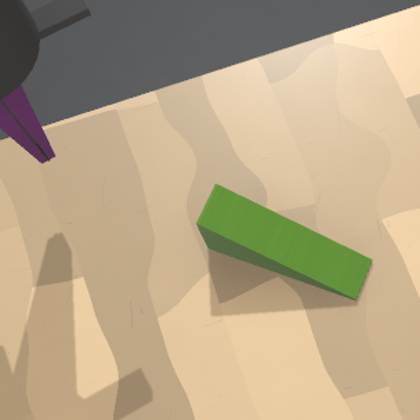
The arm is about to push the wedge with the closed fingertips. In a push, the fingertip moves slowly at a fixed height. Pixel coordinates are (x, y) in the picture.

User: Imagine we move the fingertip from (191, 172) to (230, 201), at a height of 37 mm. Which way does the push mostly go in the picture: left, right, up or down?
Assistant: right

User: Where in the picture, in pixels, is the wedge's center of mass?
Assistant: (265, 239)

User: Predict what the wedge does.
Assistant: It slides along with almost no turn.
